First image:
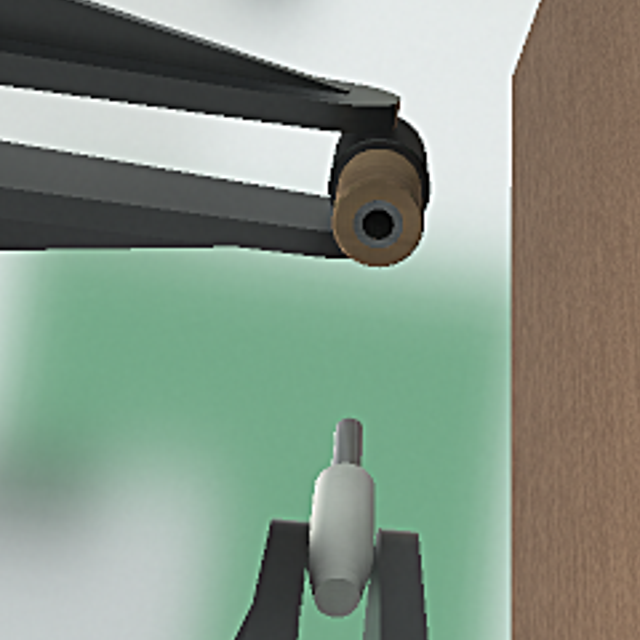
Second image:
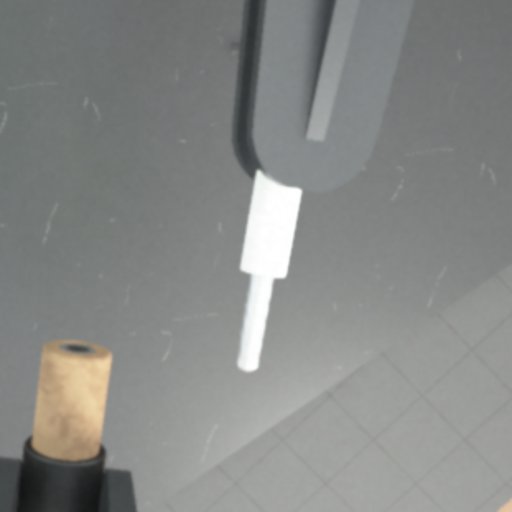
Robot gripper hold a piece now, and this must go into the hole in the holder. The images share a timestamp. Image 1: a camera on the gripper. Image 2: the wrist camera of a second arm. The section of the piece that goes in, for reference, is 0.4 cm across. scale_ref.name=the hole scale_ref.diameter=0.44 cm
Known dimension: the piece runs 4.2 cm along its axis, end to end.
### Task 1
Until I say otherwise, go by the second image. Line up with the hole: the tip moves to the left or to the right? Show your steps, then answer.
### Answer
Tip at x=245, y=368, hole at x=77, y=348
Gap along the axis ≈ 0.1 mm
Pushed straight in, it lands at x=245, y=369
Its miss has a component of 168.9 px to the right
Scale that way ≈ 5.46 px/mm
Offset = 168.9 / 5.46 = 30.9 mm
=> Left

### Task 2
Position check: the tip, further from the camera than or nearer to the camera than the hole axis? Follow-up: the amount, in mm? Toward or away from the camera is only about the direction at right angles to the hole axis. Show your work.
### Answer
The second image: tip at x=245, y=368, hole at x=77, y=348
The first image: tip at x=349, y=428, hole at x=378, y=224
Let g be the gap along the axis, d the offset away from the second image's camera, and s the offset to the right in the second image
s ≈ 30.9 mm
In the second image it looks 0.2 mm out along the axis: 0.97 g + 0.25 d - 0.03 s = 0.2
In the first image it looks -3.2 mm across the axis (right is positive): 0.97 d - 0.23 s = -3.2
Solving: g = 0.1 mm, d = 4.0 mm
=> Further, 4.0 mm

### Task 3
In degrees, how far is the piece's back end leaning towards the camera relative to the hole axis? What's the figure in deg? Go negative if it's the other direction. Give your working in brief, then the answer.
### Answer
If it were straight, the piece would be seen about 76° from end-on
It's seen about 76° from end-on
Its back end leans 76 - 76 = 0°
=> 0

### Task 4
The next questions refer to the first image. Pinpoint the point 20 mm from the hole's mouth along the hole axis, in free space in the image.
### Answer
x=376, y=270

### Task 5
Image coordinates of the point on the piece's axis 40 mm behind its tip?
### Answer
x=337, y=586

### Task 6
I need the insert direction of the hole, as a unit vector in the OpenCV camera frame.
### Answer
[-0.05, -0.34, 0.94]

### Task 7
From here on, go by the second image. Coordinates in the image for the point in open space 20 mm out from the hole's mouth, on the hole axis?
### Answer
x=91, y=239

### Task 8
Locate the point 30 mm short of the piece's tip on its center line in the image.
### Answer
x=274, y=205

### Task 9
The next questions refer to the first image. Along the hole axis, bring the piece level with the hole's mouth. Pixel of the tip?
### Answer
x=349, y=428

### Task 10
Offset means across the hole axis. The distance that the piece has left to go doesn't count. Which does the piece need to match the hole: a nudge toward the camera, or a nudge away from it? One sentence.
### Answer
It needs a nudge toward the camera.

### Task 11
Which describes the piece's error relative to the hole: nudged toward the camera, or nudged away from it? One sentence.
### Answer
It's nudged away from the camera.
